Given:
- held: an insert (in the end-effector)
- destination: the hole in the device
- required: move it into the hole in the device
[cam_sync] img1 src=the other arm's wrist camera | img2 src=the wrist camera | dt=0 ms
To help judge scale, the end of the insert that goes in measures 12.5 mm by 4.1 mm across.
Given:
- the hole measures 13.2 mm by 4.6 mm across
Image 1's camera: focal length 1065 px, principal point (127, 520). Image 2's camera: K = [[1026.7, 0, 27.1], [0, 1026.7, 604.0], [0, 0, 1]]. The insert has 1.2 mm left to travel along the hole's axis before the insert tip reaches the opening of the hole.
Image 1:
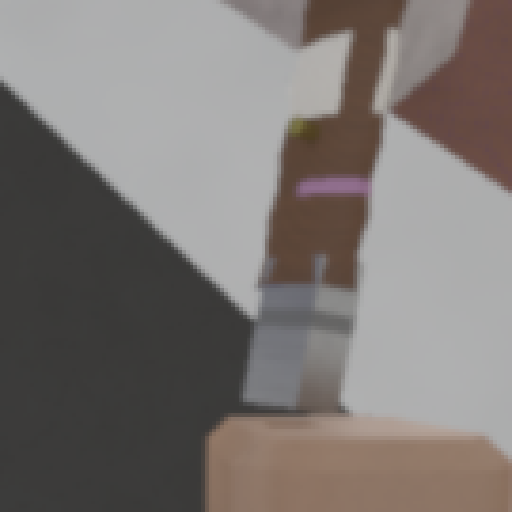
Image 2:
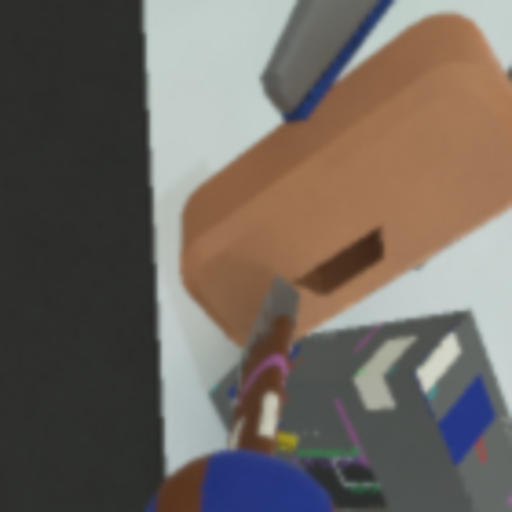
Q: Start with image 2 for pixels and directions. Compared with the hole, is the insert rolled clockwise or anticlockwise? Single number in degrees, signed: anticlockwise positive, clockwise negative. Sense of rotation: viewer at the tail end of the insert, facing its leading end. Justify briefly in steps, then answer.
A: Across its leading end, its midline runs from (260, 309) to (287, 318)
Matched to the hole, that would run from (266, 303) to (281, 324)
So it's rolled about 35° anticlockwise
Answer: 35

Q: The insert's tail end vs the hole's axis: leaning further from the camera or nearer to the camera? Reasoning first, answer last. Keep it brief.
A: Leading end at (274, 314)
30 mm back along its center line: (251, 439)
If it were straight, that would be at (285, 460)
The difference has a component of 23.9 px nearer to the camera
At about 6.16 px/mm, that's 23.9 / 6.16 = 3.9 mm
Its tail end leans asin(3.9 / 30) = 7° that way, so its leading end points further from the camera
Answer: nearer

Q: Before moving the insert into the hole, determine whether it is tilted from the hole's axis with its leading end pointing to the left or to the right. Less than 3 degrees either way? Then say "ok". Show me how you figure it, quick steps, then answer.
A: Leading end at (274, 314)
30 mm back along its center line: (251, 439)
If it were straight, that would be at (285, 460)
The difference has a component of 29.9 px to the left
At about 8.51 px/mm, that's 29.9 / 8.51 = 3.5 mm
Its tail end leans asin(3.5 / 30) = 7° that way, so its leading end points to the right
Answer: right

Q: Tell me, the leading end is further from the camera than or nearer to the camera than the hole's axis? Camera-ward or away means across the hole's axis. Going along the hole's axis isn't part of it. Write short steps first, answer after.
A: Image 2: leading end at (274, 314), hole at (343, 268)
Image 1: leading end at (282, 407), hole at (290, 423)
Let g be the gap along the axis, d the offset away from image 2's camera, and s the offset to the right in image 2
s ≈ -9.8 mm
In image 2 it looks 3.8 mm out along the axis: 0.55 g + 0.83 d + 0.05 s = 3.8
In image 1 it looks 1.8 mm out along the axis: 1.0 g + 0.02 d - 0.04 s = 1.8
Solving: g = 1.3 mm, d = 4.3 mm
Answer: further

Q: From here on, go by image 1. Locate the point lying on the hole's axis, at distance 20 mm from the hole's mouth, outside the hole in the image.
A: (293, 212)

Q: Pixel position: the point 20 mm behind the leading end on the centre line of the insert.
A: (316, 219)

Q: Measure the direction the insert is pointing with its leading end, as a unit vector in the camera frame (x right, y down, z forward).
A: [-0.16, 0.98, 0.09]

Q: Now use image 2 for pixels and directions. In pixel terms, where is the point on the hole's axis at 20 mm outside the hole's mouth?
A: (358, 360)

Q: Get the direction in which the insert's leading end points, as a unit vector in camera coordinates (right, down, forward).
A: [0.25, -0.69, 0.68]

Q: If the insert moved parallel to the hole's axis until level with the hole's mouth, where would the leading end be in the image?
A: (273, 309)

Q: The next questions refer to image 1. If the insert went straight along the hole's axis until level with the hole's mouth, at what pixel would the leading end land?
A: (282, 418)
